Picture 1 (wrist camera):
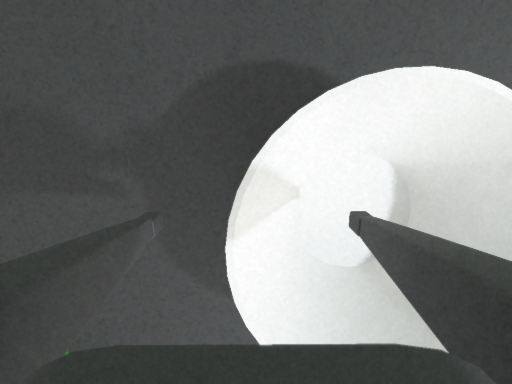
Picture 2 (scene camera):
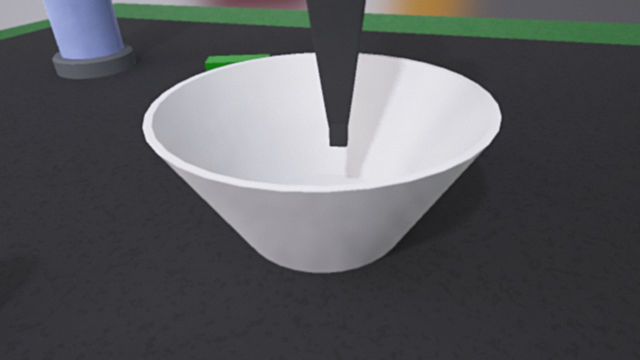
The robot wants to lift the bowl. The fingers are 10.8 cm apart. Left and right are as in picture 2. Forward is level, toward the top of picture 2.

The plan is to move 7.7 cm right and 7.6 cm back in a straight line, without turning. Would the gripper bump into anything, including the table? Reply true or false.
true
